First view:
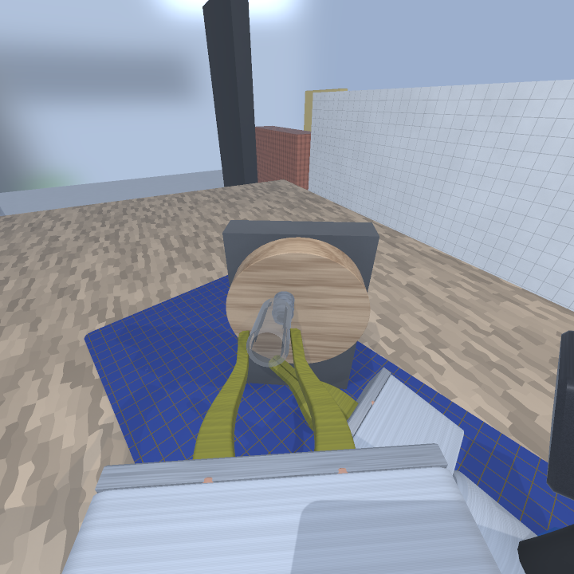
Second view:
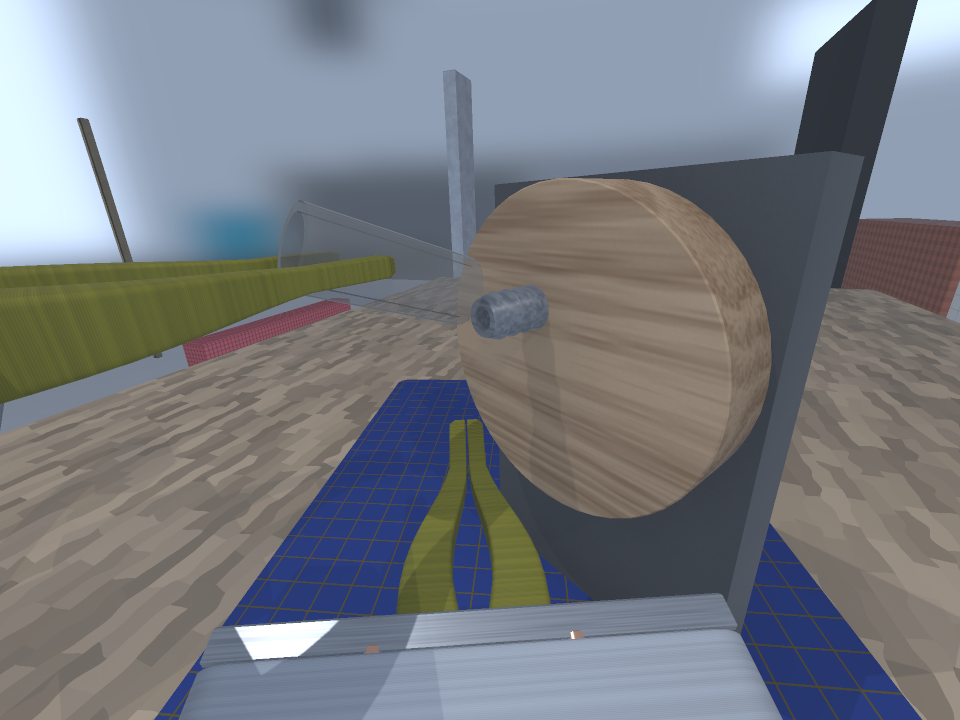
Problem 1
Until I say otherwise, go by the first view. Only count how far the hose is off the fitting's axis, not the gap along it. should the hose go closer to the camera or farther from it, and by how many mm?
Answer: farther from the camera, 7 mm
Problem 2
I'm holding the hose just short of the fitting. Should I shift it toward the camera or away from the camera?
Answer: I should shift it away from the camera.
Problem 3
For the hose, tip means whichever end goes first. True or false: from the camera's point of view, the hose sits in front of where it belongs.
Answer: True
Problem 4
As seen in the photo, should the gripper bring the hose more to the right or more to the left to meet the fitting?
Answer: It should bring it more to the right.
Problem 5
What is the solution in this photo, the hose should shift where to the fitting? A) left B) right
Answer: B
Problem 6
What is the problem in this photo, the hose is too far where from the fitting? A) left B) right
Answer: A
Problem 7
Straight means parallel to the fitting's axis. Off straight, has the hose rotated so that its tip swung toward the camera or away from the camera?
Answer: Away from the camera
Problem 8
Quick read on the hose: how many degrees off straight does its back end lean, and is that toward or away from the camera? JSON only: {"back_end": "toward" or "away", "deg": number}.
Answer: {"back_end": "toward", "deg": 19.6}
